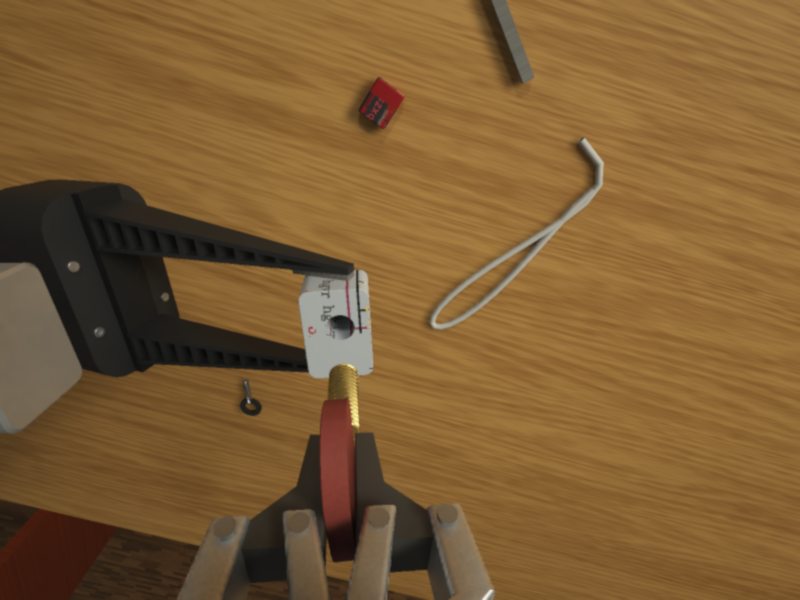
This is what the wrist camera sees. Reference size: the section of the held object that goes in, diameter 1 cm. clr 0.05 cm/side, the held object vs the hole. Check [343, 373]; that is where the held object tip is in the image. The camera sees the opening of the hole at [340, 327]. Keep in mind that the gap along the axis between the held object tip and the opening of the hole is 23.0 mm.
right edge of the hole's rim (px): [354, 328]
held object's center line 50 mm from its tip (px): [340, 518]
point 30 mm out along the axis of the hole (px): [337, 375]
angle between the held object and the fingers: 0°
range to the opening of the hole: 16.4 cm
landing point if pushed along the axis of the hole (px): [345, 337]
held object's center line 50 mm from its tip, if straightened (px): [337, 504]
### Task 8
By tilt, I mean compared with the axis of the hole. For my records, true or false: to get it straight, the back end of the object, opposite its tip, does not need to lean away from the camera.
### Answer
True
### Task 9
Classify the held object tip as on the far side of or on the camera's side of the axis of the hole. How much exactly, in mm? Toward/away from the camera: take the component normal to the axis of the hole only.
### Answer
far side, 4 mm
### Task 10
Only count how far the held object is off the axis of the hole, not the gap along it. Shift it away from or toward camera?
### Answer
Toward
